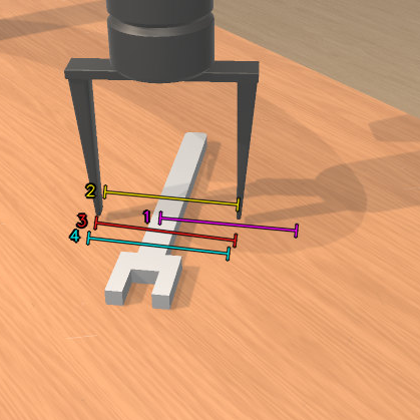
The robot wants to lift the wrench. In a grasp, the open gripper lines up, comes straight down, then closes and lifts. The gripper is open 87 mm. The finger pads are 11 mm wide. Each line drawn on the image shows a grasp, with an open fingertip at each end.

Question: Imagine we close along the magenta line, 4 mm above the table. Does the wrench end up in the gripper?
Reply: No
